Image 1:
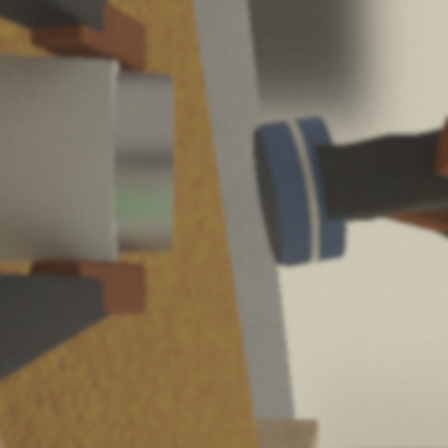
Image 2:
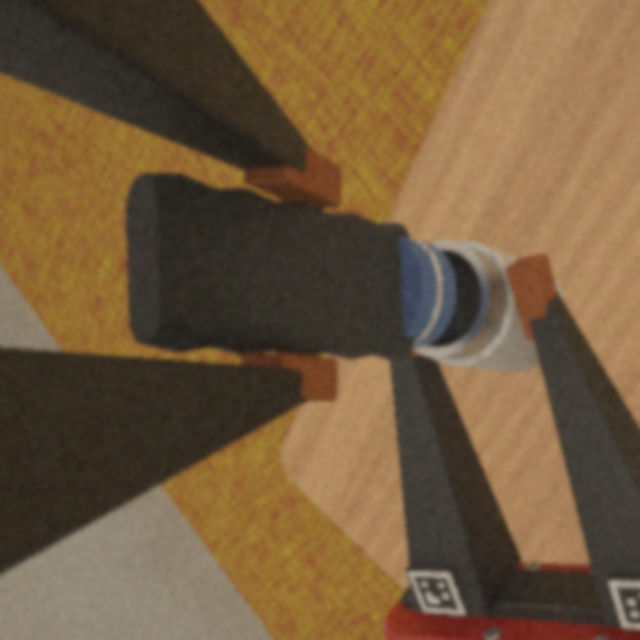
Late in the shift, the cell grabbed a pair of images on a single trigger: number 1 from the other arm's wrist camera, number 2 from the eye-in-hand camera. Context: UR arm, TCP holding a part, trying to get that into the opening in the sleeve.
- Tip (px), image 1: [266, 197]
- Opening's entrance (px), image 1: [171, 165]
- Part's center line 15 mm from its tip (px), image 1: [356, 183]
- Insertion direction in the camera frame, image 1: [-0.97, 0.00, -0.24]
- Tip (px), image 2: [419, 295]
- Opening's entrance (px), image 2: [439, 298]
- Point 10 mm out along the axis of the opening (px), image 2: [414, 292]
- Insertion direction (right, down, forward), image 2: [0.50, 0.04, 0.87]
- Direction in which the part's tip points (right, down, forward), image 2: [0.65, 0.01, 0.76]
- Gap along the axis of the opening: 15 mm
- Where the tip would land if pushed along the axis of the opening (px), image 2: [457, 304]
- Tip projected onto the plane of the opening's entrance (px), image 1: [172, 195]
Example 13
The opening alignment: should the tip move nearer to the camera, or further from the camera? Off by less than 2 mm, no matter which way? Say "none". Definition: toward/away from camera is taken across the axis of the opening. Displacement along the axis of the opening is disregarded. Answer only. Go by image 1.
Further
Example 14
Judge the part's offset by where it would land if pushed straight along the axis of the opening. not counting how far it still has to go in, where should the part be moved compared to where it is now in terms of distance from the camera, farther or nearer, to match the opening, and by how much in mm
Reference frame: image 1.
farther, 3 mm
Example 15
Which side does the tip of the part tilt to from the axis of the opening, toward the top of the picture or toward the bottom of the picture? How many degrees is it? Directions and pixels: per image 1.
10.4 deg down
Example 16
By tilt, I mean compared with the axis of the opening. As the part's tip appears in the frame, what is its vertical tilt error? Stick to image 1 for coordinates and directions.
Tip tilted down
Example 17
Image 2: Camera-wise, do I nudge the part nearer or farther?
farther
